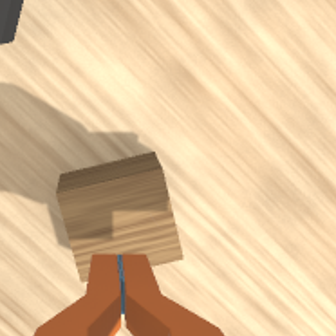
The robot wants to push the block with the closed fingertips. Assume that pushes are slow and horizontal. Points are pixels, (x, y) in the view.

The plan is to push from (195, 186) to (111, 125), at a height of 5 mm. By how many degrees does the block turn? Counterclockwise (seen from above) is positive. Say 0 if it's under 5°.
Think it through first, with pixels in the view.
In the view, it goes mostly left.
The center of mass is at (119, 214). Projected to the push's height, it's at (118, 208).
The push's line passes above the center of mass.
Pushing left, above the center of mass, turns it counterclockwise.
Answer: 34
